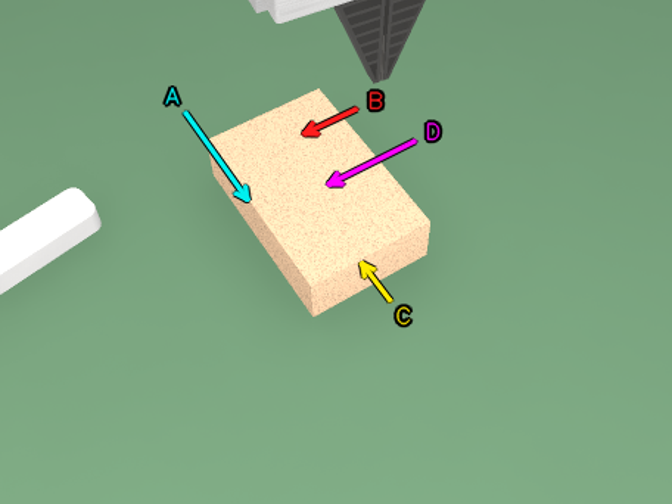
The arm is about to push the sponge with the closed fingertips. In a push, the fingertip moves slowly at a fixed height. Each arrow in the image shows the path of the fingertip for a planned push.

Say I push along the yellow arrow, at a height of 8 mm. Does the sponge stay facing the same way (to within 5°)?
Yes.
